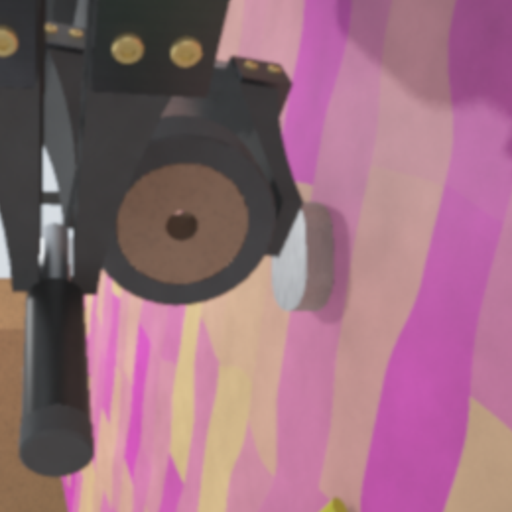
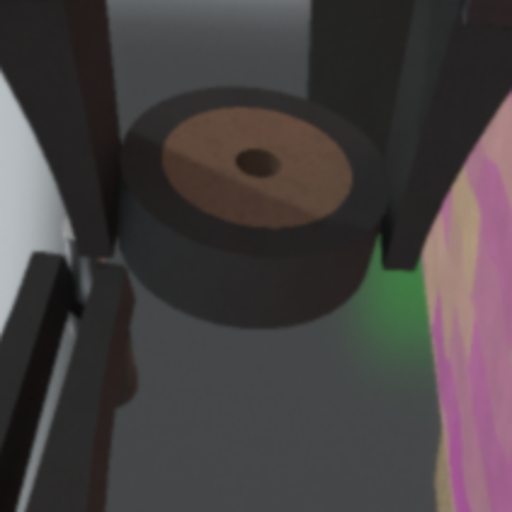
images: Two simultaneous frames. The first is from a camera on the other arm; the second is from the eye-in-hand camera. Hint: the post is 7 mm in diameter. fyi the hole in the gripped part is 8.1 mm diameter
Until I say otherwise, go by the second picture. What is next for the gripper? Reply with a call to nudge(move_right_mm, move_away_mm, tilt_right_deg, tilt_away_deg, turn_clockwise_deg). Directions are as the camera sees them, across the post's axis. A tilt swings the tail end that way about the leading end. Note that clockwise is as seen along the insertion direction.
nudge(-30.4, 9.3, -7, -9, 0)
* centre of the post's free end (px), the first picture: (54, 234)
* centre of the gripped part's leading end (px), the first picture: (181, 226)
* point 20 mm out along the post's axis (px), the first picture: (54, 189)
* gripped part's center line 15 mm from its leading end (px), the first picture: (176, 203)
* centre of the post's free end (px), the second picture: (81, 225)
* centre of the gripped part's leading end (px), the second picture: (245, 236)
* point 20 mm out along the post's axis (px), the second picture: (67, 154)
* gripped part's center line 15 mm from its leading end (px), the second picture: (256, 173)
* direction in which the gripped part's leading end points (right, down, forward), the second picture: [-0.17, 0.75, 0.64]
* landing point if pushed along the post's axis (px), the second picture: (245, 251)
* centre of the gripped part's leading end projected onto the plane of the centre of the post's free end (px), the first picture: (184, 237)

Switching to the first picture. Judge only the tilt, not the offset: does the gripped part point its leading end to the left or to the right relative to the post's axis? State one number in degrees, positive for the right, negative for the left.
-2

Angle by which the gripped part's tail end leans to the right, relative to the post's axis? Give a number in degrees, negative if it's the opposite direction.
2
